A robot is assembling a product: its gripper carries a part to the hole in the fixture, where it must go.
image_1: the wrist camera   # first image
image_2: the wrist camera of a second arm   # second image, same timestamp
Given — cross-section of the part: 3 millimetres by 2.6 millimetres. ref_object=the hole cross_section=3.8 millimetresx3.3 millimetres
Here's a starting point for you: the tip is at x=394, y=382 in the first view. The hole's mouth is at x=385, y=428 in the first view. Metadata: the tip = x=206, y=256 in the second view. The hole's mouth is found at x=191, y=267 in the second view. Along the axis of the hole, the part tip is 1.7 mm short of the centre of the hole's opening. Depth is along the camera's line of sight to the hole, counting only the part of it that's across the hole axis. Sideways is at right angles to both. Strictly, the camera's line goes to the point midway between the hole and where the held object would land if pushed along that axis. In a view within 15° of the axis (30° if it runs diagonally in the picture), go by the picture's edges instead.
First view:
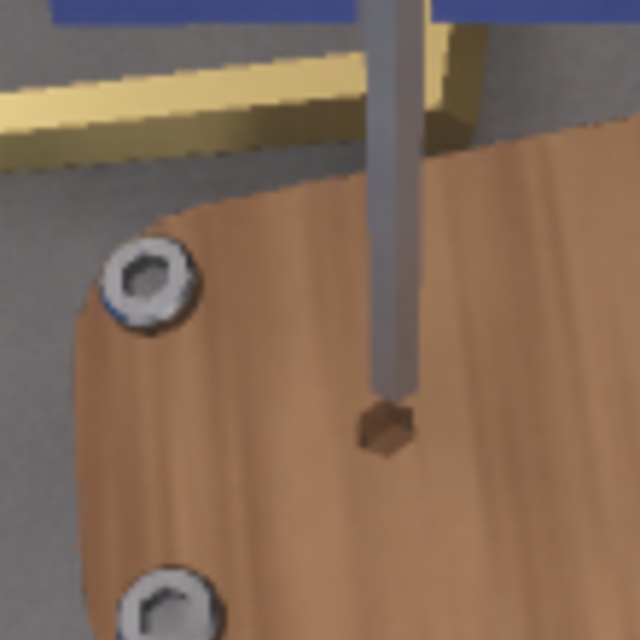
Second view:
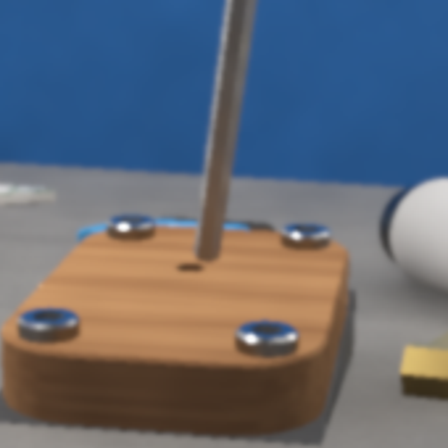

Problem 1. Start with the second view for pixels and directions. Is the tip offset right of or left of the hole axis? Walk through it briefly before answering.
Tip at x=206, y=256, hole at x=191, y=267
Gap along the axis ≈ 1.7 mm
Pushed straight in, it lands at x=205, y=271
Its miss has a component of 14.8 px right
Scale that way ≈ 8.93 px/mm
Offset = 14.8 / 8.93 = 1.7 mm
Answer: right
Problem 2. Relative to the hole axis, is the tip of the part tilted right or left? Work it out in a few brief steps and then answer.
Tip at x=206, y=256
20 mm back along its center line: x=229, y=88
If it were straight, that would be at x=208, y=74
The difference has a component of 20.8 px right
At about 9.54 px/mm, that's 20.8 / 9.54 = 2.2 mm
Its tail end leans asin(2.2 / 20) = 6° that way, so its tip points left
Answer: left
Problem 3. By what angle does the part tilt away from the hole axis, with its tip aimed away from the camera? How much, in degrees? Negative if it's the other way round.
+14
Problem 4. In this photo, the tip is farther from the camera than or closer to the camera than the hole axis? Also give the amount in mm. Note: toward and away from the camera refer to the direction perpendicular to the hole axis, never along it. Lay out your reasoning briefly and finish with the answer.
The second view: tip at x=206, y=256, hole at x=191, y=267
The first view: tip at x=394, y=382, hole at x=385, y=428
Let g be the gap along the axis, d the offset away from the second view's camera, and s the offset to the right in the second view
s ≈ 1.7 mm
In the second view it looks 1.2 mm out along the axis: 0.96 g + 0.27 d = 1.2
In the first view it looks 1.6 mm across the axis (right is positive): -0.99 d + 0.16 s = 1.6
Solving: g = 1.6 mm, d = -1.3 mm
Answer: closer, 1.3 mm
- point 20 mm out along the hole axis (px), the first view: x=296, y=252
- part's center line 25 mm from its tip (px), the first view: x=395, y=52
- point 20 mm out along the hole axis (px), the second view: x=192, y=88
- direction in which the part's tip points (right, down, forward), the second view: [-0.12, 0.82, 0.56]
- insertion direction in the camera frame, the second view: [-0.01, 0.93, 0.36]
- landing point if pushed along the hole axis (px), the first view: x=400, y=395
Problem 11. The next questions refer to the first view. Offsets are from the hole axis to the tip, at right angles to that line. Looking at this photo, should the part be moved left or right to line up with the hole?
It should be moved left.
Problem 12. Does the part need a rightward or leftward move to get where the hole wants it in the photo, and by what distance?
Leftward, 1.6 mm
